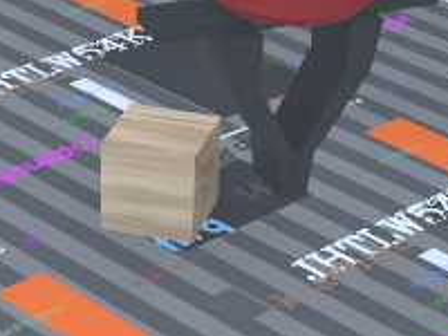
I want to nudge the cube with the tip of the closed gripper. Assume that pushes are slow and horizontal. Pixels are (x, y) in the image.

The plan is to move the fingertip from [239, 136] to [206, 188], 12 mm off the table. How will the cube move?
It slides, and turns clockwise by about 50° (seen from above).
